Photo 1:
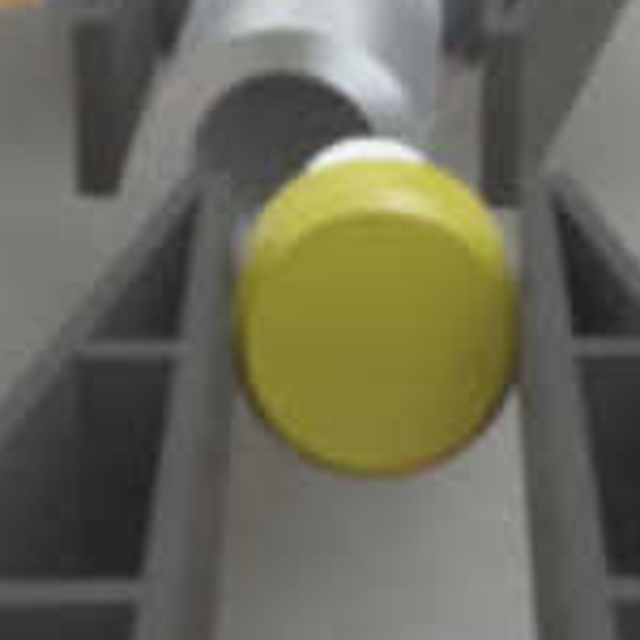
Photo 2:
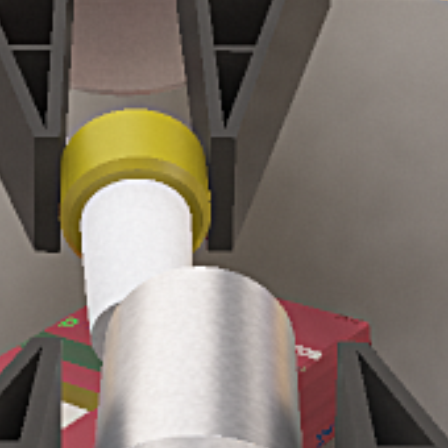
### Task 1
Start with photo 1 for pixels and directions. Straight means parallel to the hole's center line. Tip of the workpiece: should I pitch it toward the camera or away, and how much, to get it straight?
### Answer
Toward, 10°
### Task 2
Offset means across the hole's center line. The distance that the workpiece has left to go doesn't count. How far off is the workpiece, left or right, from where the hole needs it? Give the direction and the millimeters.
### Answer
6.3 mm right
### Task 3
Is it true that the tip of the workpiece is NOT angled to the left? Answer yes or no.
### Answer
no
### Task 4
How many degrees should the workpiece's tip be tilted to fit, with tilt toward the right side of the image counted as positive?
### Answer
3°
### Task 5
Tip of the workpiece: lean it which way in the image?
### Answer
Right
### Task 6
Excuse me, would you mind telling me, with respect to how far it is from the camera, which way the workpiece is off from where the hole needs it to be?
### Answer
Too far from the camera
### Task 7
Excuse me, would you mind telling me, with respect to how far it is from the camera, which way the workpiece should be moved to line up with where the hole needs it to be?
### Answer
Nearer the camera
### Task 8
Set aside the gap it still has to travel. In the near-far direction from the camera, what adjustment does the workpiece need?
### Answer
Move it nearer the camera.
